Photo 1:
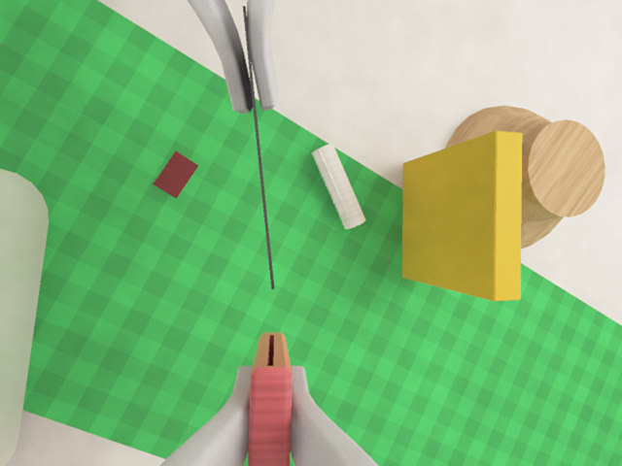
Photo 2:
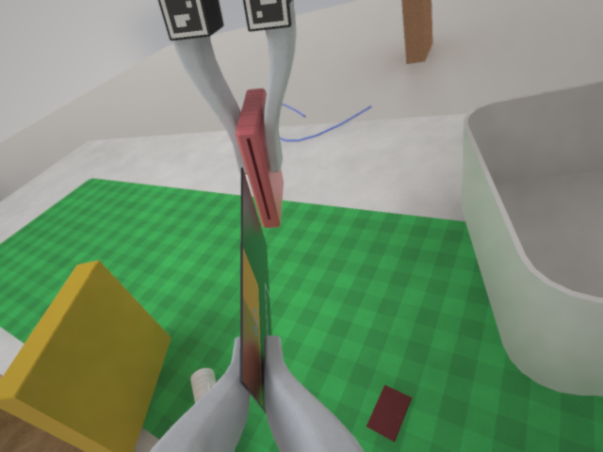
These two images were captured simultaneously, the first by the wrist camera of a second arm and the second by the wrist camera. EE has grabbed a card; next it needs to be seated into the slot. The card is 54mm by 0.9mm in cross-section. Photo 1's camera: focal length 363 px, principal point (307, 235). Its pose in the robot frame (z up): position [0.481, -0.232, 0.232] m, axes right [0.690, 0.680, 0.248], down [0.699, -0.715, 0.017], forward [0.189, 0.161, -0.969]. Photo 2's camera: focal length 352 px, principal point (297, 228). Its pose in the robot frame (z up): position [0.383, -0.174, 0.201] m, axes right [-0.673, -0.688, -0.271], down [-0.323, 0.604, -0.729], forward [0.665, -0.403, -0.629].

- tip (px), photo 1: (273, 289)
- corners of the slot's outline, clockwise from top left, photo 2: (246, 139), (250, 139), (270, 218), (267, 219)
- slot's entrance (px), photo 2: (260, 183)
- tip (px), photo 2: (255, 210)
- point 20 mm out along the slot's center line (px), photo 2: (255, 212)
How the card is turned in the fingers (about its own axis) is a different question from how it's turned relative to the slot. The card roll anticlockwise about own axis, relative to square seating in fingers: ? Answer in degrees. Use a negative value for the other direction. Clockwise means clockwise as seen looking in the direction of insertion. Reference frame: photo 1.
+11.9
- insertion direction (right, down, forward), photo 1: [-0.02, 0.99, -0.12]
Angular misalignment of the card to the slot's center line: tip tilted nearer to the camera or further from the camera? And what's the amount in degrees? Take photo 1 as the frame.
nearer, 1.4°
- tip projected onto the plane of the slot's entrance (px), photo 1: (271, 347)
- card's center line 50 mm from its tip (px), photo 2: (258, 305)
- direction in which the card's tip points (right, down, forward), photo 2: [-0.10, -0.76, 0.64]
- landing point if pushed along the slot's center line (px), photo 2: (259, 183)
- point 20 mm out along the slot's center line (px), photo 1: (273, 287)
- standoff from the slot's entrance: 19 mm
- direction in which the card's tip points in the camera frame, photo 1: [0.12, 0.98, -0.13]
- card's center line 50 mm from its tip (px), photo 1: (259, 151)
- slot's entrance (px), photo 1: (271, 347)
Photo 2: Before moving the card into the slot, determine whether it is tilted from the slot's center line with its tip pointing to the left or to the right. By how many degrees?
left, 7.6°
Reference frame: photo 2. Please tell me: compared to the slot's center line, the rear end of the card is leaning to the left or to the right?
right
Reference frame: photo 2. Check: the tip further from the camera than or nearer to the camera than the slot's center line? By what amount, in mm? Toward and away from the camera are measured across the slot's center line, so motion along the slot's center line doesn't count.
0 mm
